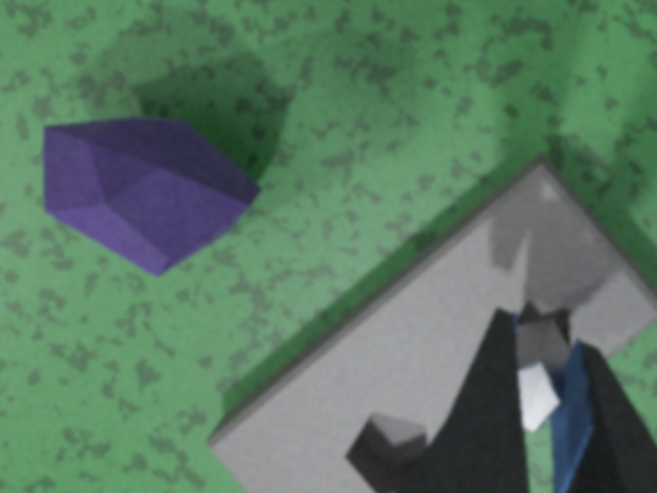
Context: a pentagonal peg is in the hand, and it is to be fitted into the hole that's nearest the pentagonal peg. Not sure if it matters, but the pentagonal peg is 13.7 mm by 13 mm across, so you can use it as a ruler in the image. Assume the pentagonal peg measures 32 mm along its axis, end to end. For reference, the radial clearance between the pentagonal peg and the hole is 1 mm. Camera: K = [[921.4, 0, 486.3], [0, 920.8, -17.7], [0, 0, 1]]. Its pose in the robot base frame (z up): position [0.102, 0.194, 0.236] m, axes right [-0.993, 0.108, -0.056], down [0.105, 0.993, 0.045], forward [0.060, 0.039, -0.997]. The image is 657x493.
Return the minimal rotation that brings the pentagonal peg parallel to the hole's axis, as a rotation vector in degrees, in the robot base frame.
[-8, -5, 0]
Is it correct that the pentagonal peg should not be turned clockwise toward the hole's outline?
No
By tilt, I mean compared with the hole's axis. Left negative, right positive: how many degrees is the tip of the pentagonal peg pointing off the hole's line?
5°
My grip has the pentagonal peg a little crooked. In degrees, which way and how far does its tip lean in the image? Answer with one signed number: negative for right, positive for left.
-5°
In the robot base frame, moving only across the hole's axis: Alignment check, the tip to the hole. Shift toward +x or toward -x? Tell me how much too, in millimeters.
-x, 0.3 mm
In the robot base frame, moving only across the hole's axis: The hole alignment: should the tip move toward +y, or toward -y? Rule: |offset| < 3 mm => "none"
none
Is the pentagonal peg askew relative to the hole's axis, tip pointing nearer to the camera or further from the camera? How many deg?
Further, 7 degrees
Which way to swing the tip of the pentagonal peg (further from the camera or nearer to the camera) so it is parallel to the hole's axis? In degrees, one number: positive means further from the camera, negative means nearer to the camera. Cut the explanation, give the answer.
-7
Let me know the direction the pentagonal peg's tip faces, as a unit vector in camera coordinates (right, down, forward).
[0.15, 0.08, 0.99]
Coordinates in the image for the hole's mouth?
[542, 331]
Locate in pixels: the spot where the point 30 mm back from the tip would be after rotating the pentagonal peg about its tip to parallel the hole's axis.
[541, 412]
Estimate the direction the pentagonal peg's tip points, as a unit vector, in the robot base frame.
[-0.08, 0.13, -0.99]
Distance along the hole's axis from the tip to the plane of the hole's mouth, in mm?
9.2 mm
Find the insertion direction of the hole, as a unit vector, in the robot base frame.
[0.00, 0.00, -1.00]
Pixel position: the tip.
[540, 346]
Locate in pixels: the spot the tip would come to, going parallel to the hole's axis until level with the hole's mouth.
[540, 330]
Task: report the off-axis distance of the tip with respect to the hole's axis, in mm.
0.6 mm
